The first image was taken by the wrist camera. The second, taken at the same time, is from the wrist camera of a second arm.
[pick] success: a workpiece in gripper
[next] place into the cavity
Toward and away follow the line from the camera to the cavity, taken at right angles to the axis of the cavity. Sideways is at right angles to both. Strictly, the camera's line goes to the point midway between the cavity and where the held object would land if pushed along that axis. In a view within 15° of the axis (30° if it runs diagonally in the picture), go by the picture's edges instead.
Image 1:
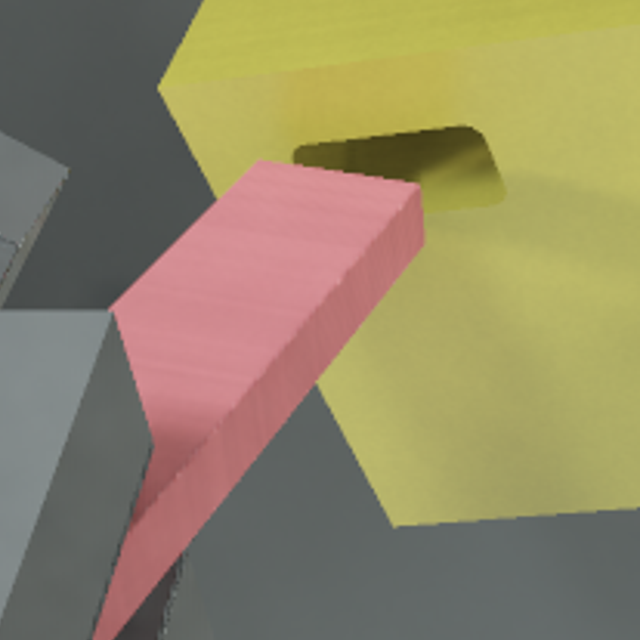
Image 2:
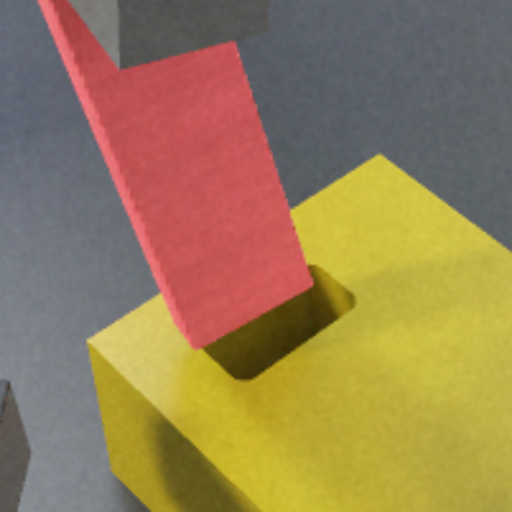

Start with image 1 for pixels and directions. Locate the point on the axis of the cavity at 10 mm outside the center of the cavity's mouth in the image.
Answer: (373,246)
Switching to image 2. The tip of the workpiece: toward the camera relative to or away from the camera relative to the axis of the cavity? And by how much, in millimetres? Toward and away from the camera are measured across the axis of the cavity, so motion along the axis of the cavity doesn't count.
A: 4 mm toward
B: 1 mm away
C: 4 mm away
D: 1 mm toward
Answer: D
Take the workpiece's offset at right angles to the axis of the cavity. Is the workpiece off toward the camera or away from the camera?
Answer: toward the camera
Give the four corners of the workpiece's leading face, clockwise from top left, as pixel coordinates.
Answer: (178,323), (289,262), (310,287), (197,350)
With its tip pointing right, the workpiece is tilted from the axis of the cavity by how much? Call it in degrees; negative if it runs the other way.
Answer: 12
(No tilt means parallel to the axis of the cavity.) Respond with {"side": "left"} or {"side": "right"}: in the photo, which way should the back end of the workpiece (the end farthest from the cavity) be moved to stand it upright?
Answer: {"side": "right"}
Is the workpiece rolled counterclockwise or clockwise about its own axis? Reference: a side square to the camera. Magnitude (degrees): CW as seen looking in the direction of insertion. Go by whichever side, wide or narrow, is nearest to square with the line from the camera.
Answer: Counterclockwise, 12°
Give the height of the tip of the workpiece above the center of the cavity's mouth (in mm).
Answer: 5 mm
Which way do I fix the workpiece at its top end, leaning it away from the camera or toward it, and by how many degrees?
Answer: Toward the camera, 6°
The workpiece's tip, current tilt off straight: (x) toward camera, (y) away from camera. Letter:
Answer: x
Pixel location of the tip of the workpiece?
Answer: (244,305)
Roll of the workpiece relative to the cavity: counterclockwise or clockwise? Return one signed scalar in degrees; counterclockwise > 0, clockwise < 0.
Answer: -13
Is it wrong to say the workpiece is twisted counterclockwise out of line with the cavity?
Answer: Yes
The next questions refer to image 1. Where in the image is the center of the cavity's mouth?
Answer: (399,175)
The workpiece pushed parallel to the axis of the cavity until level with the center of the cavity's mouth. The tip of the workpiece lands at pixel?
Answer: (355,168)
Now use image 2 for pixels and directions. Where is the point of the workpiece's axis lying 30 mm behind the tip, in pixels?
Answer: (170,106)
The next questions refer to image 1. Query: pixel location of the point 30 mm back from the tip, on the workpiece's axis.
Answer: (183,379)
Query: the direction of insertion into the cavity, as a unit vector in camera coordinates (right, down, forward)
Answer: [0.10, -0.69, 0.71]
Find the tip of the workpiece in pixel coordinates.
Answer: (342,200)
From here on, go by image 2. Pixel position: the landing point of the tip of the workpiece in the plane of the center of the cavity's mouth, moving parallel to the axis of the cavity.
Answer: (246,330)
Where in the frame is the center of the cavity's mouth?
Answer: (278,320)
